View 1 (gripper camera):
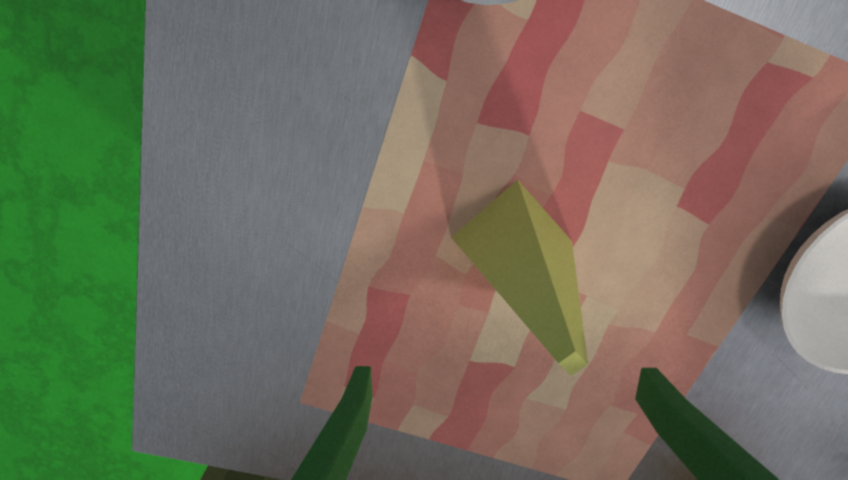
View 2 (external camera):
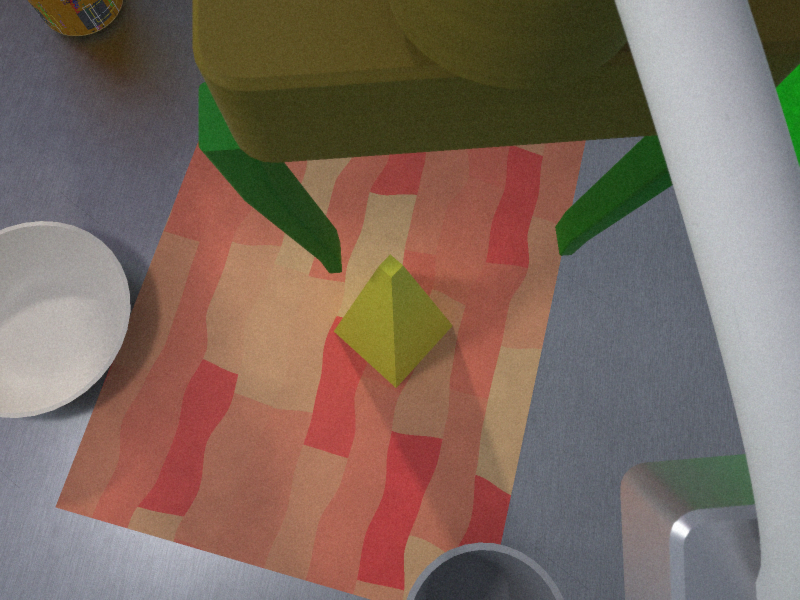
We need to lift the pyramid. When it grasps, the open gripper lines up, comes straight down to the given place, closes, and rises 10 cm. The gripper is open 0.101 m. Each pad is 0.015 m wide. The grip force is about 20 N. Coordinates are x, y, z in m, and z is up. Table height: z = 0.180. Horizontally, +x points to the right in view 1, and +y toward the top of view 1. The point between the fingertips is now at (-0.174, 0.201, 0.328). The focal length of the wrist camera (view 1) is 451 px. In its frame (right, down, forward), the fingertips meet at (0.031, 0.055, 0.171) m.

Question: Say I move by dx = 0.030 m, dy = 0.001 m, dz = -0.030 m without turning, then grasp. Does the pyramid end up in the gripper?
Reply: Yes

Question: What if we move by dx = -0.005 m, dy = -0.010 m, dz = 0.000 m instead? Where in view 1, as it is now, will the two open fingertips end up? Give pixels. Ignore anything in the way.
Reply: (359, 405) and (620, 406)

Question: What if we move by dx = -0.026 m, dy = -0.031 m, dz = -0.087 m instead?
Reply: (347, 330) and (520, 331)

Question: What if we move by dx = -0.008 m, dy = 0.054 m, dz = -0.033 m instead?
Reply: (355, 221) and (604, 222)

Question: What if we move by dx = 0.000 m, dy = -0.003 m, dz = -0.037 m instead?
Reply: (381, 336) and (601, 337)

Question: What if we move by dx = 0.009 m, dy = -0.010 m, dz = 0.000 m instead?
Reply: (397, 404) and (658, 405)

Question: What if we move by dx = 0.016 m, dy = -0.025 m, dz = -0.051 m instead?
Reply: (416, 357) and (616, 358)

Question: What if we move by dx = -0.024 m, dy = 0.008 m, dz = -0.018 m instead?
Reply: (318, 338) and (563, 339)
